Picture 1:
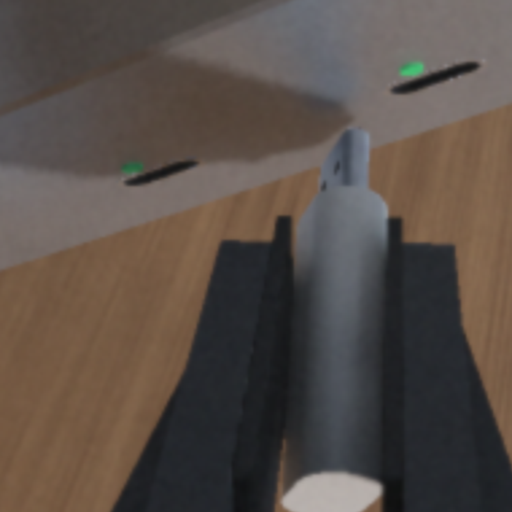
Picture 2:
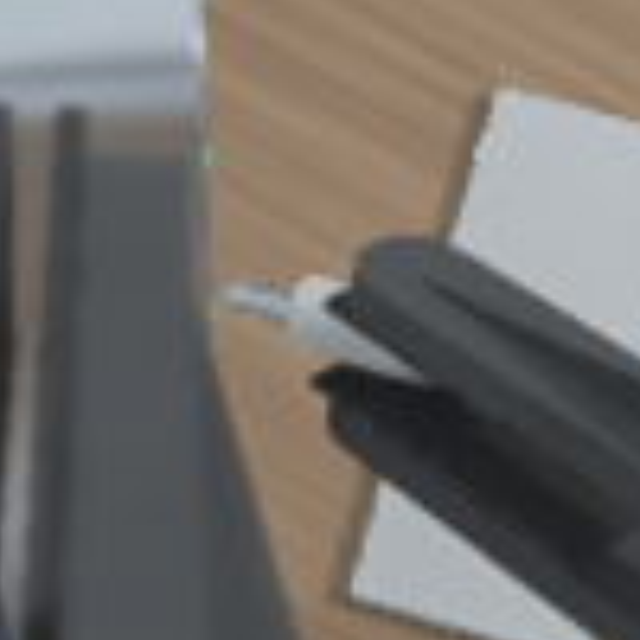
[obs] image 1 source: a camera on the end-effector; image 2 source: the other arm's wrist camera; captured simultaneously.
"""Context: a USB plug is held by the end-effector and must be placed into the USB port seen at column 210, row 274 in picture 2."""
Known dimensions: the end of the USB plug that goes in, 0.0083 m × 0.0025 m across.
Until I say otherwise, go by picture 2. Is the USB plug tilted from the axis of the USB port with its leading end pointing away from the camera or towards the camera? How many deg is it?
10.3° away

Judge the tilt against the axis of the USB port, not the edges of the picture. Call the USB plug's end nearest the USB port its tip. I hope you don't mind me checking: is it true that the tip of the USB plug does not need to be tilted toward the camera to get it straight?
No

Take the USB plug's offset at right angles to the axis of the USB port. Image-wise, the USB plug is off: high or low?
Low

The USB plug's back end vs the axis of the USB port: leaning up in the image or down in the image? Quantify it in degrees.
17.9° down

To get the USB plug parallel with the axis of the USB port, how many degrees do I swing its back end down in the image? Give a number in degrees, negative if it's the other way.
-17.9

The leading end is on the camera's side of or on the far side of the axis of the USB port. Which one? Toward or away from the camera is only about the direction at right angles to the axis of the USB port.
Far side

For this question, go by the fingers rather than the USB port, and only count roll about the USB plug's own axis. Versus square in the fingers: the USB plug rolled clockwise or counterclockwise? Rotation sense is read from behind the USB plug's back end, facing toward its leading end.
Clockwise

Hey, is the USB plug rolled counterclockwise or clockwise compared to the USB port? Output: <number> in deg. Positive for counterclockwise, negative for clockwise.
36.2
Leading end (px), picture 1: (344, 150)
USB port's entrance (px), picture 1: (434, 78)
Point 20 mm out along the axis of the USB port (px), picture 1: (475, 302)
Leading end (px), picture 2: (232, 291)
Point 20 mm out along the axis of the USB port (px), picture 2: (411, 266)
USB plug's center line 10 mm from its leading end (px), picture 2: (324, 317)
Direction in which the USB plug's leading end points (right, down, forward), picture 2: [-0.94, -0.24, 0.25]
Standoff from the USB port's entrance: 2 mm
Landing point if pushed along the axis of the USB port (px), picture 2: (210, 292)
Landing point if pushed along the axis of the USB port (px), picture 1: (340, 127)

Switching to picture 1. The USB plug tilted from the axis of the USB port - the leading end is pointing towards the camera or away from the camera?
Away

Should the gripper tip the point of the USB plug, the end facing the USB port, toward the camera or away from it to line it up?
Toward the camera
